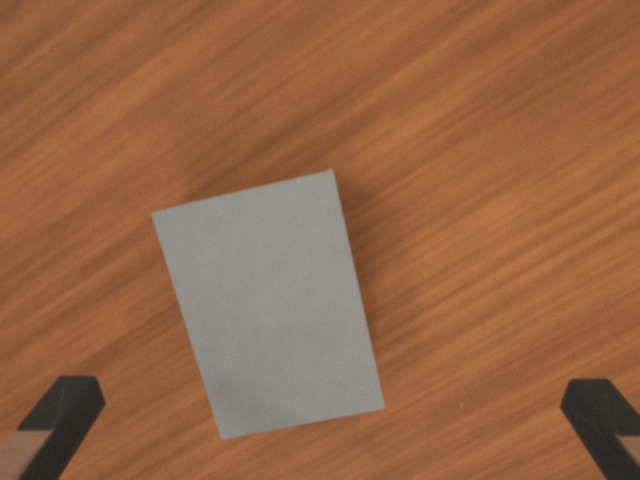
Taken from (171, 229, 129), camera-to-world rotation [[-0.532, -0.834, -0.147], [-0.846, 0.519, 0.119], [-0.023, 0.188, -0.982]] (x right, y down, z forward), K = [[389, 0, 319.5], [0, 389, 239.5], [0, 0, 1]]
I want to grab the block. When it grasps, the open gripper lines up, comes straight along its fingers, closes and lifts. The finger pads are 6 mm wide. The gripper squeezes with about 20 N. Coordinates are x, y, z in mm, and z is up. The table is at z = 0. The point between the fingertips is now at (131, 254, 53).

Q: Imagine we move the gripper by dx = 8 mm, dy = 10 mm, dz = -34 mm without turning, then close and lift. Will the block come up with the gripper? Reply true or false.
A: true
